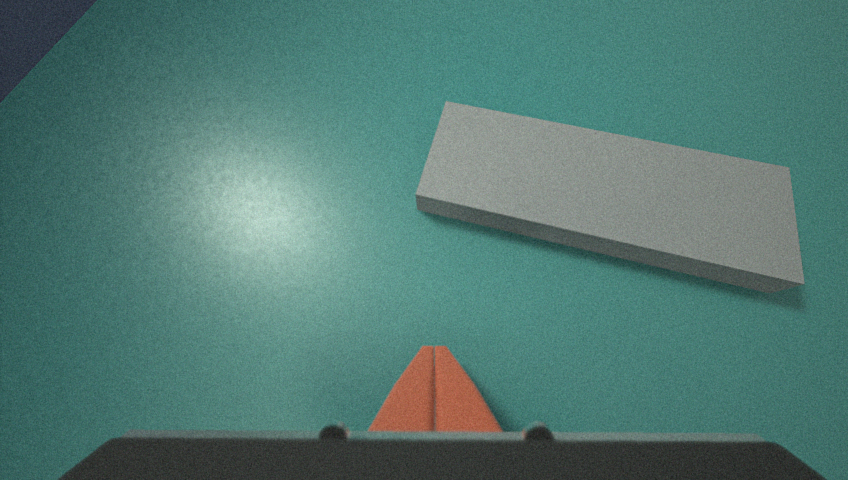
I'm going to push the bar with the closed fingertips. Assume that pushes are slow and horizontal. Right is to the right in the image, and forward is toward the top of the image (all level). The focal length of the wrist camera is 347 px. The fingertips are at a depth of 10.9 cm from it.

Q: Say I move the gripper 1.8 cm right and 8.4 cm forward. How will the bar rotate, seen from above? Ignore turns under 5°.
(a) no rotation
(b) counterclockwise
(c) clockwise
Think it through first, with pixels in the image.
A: The push goes from (434, 356) to (476, 137).
In the image, it goes mostly up.
The center of mass is at (595, 189).
The push's line passes left of the center of mass.
Pushing up, left of the center of mass, turns it clockwise.
Answer: c

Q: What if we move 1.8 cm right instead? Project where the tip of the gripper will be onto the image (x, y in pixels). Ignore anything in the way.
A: (490, 357)

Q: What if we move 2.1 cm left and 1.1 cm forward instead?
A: (371, 321)

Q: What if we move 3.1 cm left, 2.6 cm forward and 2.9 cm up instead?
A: (317, 246)
